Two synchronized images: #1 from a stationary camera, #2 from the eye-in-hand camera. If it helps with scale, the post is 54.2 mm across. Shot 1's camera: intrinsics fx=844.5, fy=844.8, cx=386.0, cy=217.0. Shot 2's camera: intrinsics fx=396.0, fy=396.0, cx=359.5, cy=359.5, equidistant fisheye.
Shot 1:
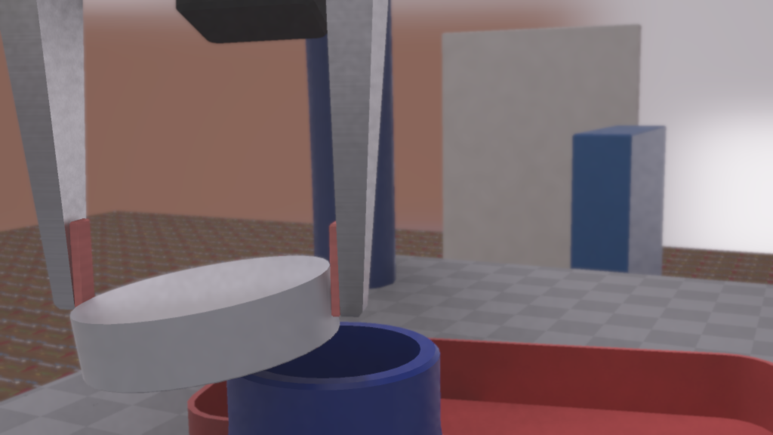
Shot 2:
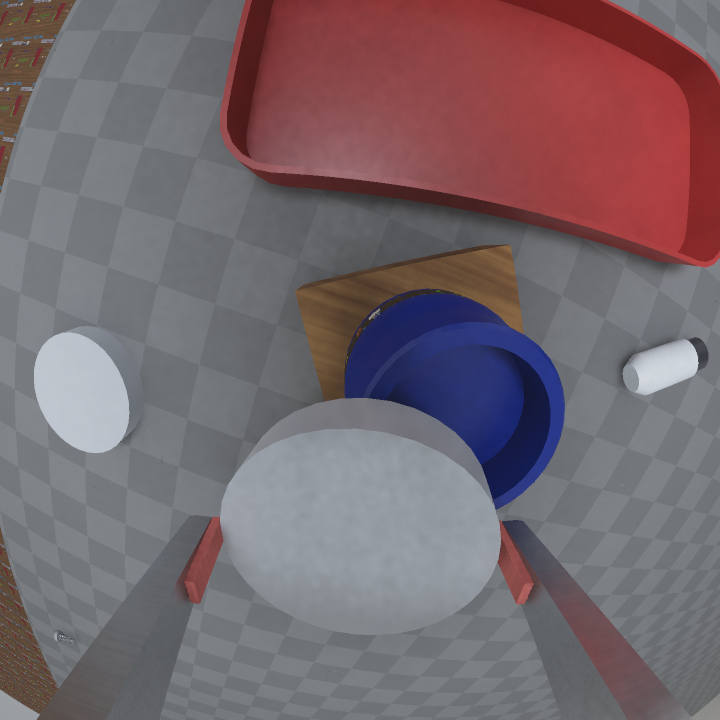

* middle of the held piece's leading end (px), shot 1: (215,346)
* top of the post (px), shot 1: (333,349)
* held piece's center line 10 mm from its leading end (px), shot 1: (207,305)
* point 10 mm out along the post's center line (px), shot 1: (332,310)
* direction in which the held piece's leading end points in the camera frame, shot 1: [0.16, 0.98, 0.13]
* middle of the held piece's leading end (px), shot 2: (363,513)
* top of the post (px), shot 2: (468,435)
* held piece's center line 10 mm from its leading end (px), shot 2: (358,540)
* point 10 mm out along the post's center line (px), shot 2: (480,455)
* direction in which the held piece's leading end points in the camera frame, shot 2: [0.11, -0.27, 0.96]
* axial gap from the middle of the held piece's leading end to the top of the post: 5.6 mm
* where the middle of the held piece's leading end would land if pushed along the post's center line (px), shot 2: (362,499)
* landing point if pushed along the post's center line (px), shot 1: (216,369)
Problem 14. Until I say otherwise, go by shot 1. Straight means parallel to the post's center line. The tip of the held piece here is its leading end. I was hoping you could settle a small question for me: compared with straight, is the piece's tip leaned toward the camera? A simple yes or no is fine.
Yes
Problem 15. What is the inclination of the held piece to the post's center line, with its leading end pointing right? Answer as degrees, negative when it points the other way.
8
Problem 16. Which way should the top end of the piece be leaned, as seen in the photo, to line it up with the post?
Right
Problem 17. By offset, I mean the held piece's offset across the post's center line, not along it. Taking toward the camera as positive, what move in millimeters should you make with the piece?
-10.7 mm
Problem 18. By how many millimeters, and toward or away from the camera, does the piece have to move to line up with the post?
10.7 mm away from the camera.
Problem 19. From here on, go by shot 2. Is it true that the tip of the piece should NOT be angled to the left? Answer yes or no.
no
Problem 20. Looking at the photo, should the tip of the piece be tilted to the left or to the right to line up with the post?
To the left.
